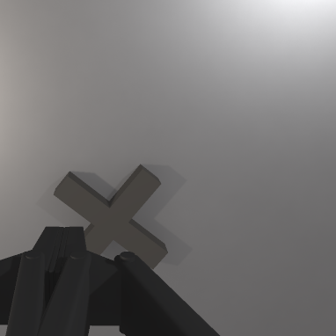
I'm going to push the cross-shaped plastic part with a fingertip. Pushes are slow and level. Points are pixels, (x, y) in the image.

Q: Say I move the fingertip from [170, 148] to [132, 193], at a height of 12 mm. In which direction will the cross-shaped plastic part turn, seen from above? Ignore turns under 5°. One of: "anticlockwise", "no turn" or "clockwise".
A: no turn
